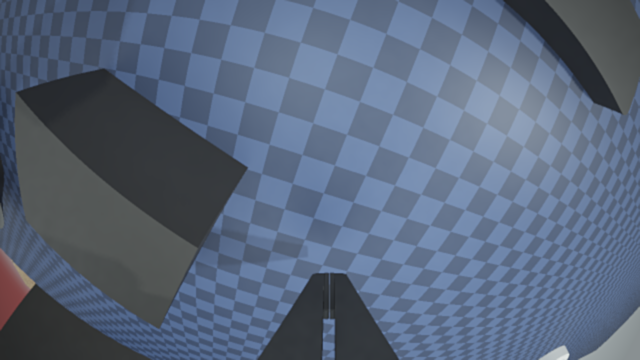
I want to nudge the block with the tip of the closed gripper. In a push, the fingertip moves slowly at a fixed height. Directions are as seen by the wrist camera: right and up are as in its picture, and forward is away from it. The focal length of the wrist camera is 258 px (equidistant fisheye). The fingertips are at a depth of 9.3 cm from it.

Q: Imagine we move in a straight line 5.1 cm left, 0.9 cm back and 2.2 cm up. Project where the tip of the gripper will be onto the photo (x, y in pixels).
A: (187, 221)

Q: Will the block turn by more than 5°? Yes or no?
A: No

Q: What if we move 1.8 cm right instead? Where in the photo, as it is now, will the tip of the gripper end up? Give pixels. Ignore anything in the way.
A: (375, 275)

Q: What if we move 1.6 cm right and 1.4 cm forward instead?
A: (365, 264)
